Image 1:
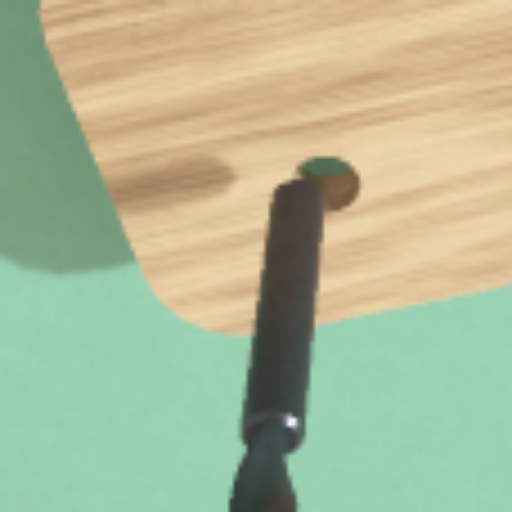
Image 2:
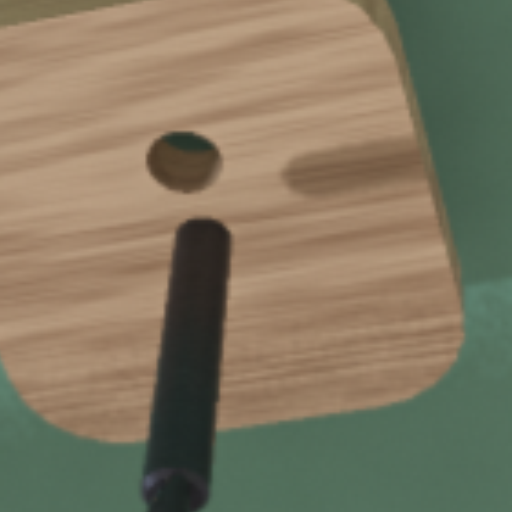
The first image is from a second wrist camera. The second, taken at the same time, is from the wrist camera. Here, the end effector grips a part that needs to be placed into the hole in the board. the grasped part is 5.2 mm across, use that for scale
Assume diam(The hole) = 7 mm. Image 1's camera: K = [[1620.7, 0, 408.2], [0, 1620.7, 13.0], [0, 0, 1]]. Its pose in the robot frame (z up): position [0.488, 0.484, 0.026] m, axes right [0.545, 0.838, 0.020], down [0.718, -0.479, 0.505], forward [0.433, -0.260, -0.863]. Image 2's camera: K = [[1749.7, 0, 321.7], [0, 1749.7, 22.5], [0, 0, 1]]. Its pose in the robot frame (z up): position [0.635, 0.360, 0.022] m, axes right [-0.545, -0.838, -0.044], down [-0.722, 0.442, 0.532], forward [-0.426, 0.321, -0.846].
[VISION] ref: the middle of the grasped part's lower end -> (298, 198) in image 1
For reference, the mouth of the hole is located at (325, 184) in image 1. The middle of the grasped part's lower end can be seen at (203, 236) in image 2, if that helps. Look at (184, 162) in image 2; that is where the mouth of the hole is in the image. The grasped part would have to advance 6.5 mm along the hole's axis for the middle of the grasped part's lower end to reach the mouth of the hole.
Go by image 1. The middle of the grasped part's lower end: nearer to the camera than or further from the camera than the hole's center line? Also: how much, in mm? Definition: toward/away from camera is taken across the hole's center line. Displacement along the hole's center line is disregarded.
Nearer, 3.1 mm
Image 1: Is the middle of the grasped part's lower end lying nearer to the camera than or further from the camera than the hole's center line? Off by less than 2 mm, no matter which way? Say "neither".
Nearer
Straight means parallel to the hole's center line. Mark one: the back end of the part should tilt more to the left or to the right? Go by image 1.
right
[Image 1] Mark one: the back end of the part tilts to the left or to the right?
left
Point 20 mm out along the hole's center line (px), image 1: (319, 318)
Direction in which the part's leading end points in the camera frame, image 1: [0.01, -0.52, 0.85]
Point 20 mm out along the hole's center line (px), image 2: (157, 310)
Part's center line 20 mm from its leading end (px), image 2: (186, 394)
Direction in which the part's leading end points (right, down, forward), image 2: [0.01, -0.52, 0.85]
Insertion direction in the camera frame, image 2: [0.04, -0.53, 0.85]
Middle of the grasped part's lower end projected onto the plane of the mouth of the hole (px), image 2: (211, 191)
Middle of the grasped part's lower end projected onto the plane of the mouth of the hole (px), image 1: (301, 158)
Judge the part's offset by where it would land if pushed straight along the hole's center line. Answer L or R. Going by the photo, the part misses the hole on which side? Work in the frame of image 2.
R
